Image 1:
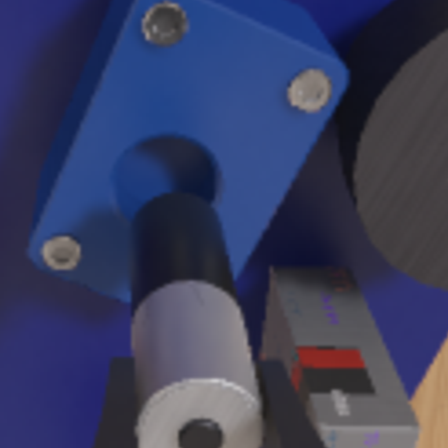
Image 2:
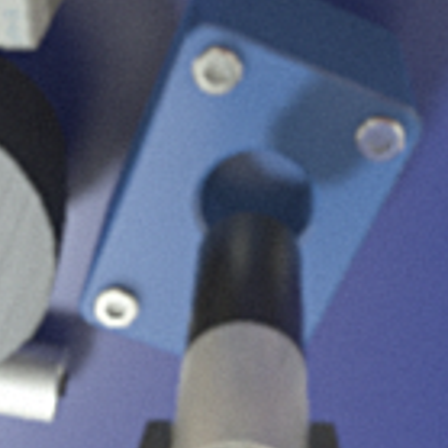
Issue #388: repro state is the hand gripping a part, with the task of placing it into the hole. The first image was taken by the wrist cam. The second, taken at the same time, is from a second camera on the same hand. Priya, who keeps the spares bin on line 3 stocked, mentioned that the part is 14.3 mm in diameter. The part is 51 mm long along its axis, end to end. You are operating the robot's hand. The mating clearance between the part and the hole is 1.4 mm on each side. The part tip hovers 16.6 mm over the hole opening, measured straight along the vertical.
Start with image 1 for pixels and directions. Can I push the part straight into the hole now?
Yes. It's lined up and straight, so push it straight in.
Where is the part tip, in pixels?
[175, 234]
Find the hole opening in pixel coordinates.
[165, 189]
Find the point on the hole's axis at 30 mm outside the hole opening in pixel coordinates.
[175, 273]
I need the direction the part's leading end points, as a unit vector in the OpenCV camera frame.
[0.01, -0.56, 0.83]
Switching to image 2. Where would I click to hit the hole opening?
[256, 206]
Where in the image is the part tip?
[249, 258]
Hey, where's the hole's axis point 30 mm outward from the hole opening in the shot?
[252, 313]
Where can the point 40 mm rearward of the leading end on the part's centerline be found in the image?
[240, 440]
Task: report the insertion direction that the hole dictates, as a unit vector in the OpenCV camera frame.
[0.01, -0.53, 0.85]
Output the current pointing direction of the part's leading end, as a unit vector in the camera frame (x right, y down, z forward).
[0.01, -0.53, 0.85]
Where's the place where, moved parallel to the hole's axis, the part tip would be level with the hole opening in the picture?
[252, 204]
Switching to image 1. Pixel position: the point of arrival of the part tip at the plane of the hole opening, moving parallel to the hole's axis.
[169, 191]
